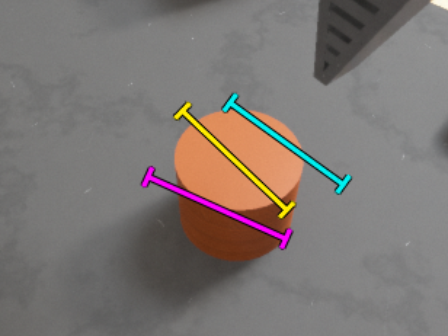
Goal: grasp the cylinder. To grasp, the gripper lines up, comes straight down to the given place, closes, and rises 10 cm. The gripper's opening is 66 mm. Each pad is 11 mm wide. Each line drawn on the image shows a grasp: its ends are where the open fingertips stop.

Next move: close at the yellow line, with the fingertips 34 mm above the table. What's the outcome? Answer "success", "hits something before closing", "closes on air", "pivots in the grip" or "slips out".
success
